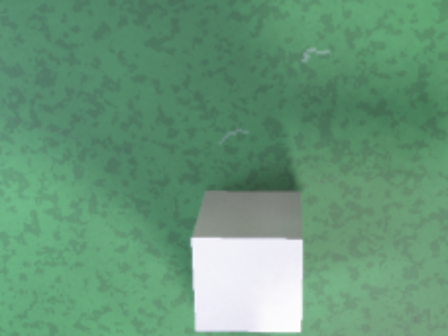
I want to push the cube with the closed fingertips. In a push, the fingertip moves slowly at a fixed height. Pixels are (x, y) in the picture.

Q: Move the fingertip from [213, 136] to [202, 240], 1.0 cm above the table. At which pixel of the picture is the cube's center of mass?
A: [250, 258]

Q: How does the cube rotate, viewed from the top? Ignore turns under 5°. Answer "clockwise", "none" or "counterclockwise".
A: counterclockwise
